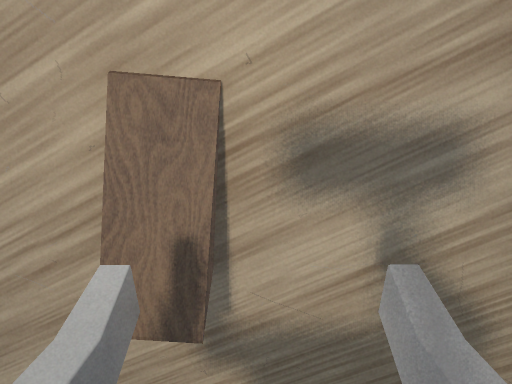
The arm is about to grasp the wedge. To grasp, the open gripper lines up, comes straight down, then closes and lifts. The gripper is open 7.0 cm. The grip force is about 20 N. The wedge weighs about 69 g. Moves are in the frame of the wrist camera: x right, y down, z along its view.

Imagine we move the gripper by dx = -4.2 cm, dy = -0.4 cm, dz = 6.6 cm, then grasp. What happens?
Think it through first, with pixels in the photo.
Open fingertips: (84, 246) and (242, 246)
Their height above the table: 2.2 cm
Way in: clear.
The fingers overlap it by 1.8 cm from their tips.
Width at the pads: 4.5 cm
Once gripped, the pads press on it about 5° from head-on.
Weight: about 69 g
Center of mass: (162, 229), 0.6 cm horizontally from the middle of where it's gripped
The pads can hold that.
Answer: It's held firmly, and lifts cleanly.
